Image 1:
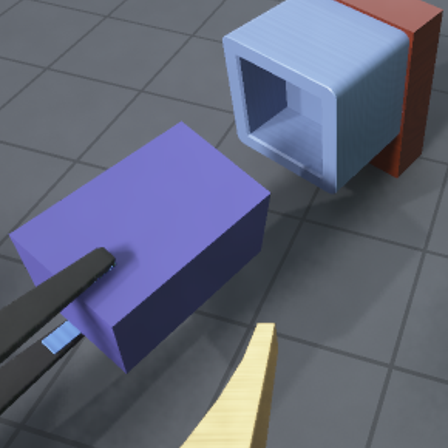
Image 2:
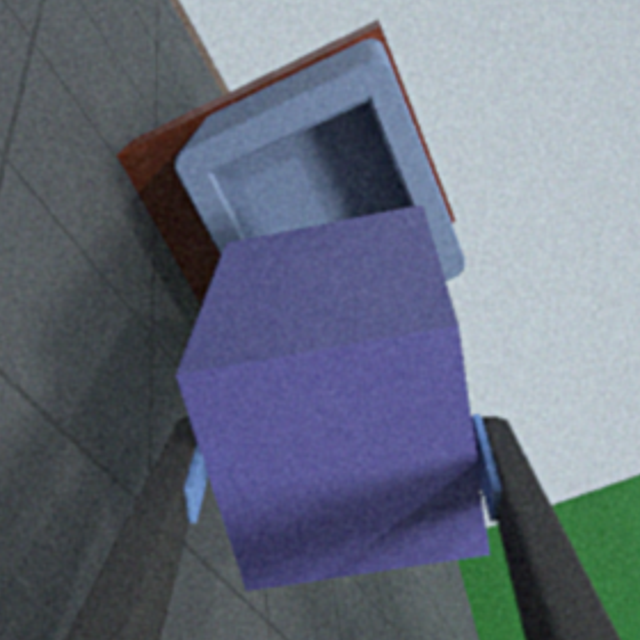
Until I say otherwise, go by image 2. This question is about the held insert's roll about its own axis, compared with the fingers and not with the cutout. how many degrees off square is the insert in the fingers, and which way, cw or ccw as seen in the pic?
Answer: 11° ccw
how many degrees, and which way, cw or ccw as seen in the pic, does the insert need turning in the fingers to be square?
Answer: 11° cw
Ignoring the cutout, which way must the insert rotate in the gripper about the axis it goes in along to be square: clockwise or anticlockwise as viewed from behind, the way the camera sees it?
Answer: clockwise
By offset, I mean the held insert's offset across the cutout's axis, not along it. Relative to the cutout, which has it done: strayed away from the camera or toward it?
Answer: away
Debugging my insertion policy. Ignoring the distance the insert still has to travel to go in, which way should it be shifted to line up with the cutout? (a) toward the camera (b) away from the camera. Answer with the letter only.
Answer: a
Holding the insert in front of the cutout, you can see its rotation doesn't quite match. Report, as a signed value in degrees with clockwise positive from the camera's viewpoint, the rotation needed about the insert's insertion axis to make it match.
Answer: -13 degrees
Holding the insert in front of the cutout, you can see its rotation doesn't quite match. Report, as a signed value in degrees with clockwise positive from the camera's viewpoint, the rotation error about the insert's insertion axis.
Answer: +13 degrees
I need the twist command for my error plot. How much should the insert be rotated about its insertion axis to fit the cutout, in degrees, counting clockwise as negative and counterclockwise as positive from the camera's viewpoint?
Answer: 13°
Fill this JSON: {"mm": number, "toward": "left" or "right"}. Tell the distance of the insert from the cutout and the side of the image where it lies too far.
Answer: {"mm": 4.6, "toward": "right"}
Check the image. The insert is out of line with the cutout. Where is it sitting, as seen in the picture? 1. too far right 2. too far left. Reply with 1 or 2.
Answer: 1
